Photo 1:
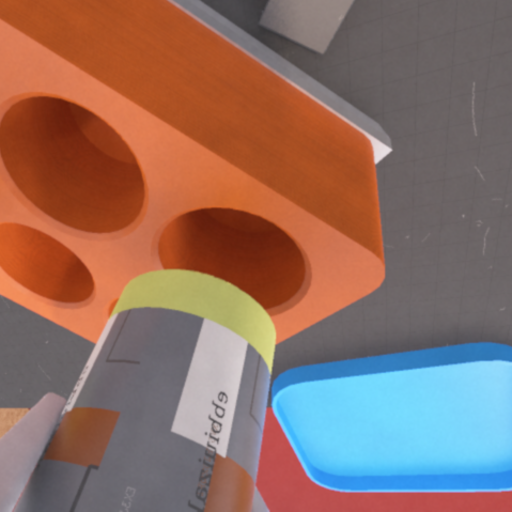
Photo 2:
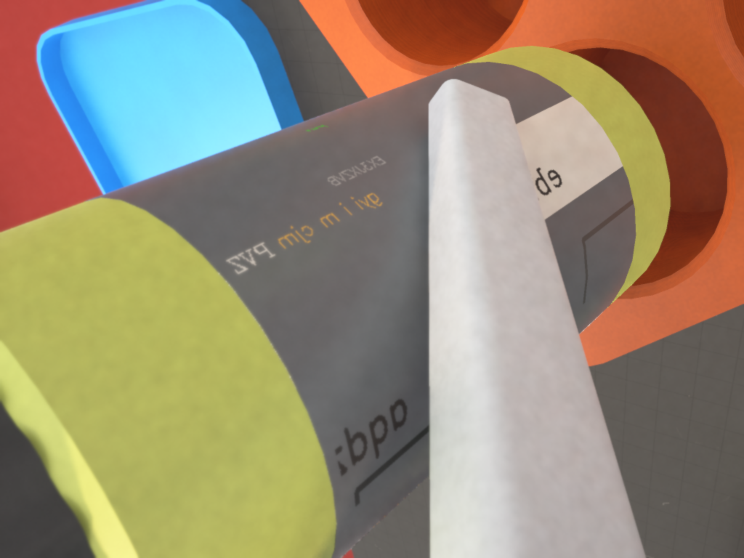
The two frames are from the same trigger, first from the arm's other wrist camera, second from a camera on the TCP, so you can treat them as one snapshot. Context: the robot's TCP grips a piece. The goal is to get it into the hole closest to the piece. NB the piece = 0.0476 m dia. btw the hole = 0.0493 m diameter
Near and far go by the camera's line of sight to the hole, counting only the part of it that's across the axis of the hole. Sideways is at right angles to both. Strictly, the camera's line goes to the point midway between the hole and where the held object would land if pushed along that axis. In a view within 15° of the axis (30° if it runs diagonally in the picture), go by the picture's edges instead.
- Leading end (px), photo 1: (196, 318)
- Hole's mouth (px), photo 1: (226, 270)
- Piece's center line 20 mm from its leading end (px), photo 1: (177, 378)
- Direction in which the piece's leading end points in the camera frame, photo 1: [0.30, -0.70, 0.65]
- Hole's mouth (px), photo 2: (592, 177)
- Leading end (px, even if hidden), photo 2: (540, 181)
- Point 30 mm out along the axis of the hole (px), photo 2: (511, 231)
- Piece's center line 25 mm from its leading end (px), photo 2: (458, 232)
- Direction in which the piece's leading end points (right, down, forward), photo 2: [0.66, -0.40, 0.63]
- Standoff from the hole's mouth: 20 mm
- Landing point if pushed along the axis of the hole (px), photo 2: (592, 149)
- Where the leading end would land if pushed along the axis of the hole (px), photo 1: (211, 271)
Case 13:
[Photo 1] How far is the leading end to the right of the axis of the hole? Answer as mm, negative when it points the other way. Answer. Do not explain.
-5
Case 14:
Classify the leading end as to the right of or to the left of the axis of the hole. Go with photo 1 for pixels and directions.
Left
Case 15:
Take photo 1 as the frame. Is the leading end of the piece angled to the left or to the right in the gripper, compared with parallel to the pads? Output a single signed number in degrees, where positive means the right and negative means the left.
0.0
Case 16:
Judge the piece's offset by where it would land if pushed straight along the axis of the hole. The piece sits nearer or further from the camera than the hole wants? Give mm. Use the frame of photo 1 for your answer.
Further, 3 mm.
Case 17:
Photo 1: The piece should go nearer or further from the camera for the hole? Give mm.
Nearer, 3 mm.
